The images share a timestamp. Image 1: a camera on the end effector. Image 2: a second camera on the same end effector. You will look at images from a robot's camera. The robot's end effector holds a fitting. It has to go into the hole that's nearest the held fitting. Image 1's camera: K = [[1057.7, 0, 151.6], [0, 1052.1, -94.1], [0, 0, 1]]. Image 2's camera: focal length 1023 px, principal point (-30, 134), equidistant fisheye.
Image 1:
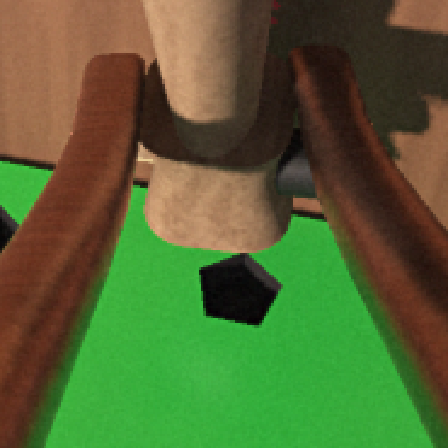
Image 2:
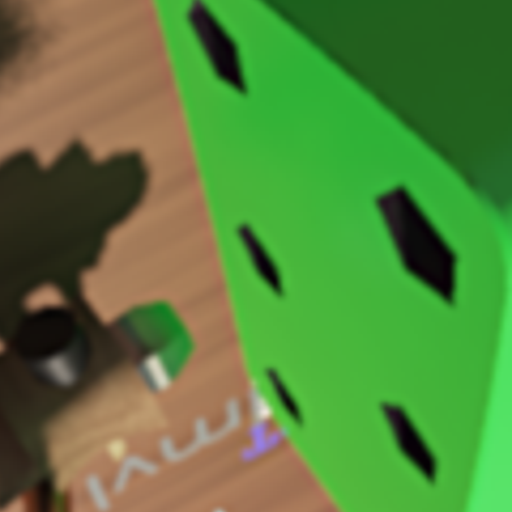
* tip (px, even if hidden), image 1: (223, 228)
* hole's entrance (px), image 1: (238, 289)
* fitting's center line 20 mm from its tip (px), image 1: (217, 127)
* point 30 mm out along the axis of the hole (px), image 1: (249, 143)
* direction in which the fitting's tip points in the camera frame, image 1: [0.07, 0.79, 0.60]
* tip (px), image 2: (179, 321)
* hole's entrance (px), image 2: (260, 259)
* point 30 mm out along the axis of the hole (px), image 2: (56, 376)
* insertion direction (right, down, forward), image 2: [0.88, -0.48, 0.06]
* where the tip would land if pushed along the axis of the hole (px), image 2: (263, 271)
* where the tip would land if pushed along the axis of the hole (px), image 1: (219, 286)
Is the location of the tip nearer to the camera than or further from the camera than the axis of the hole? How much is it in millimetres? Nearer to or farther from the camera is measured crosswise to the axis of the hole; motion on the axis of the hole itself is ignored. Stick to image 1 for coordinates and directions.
0.1 mm further
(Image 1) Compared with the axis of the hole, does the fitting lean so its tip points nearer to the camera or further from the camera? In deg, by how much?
2° further
